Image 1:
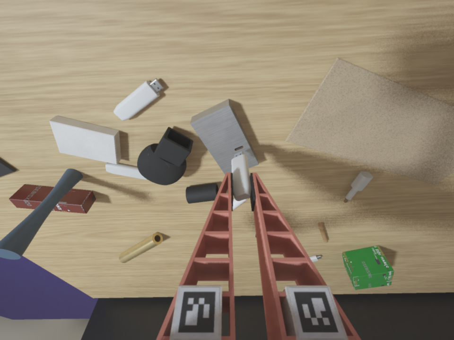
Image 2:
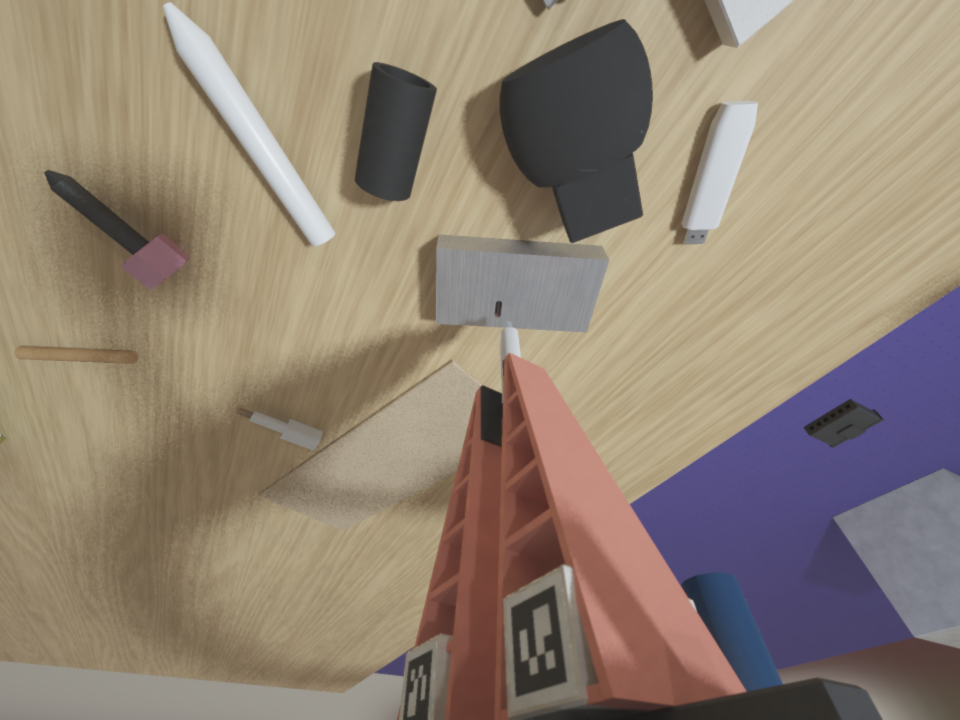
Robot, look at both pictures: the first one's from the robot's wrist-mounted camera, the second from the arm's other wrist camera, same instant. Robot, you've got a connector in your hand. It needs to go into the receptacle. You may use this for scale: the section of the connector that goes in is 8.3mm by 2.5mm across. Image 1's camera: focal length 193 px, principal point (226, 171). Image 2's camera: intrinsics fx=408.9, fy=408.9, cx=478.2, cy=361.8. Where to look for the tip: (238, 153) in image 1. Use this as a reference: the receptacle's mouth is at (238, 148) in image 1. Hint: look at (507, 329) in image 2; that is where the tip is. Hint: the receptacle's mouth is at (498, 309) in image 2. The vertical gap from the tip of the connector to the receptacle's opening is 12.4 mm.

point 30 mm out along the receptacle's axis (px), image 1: (240, 170)
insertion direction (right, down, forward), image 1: [0.00, -0.67, 0.74]
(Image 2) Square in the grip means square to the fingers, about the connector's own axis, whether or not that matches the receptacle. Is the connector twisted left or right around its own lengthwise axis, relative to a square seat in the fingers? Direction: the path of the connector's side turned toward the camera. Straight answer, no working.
left
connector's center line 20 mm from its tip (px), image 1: (240, 169)
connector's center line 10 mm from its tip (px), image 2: (508, 345)
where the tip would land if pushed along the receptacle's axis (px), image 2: (505, 311)
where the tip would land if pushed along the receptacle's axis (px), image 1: (238, 145)
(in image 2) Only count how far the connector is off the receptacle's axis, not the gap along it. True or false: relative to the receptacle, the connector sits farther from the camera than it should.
True
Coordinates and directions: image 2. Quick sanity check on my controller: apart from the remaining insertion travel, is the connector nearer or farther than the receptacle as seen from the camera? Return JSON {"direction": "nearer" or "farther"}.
{"direction": "farther"}
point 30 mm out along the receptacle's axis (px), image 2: (501, 356)
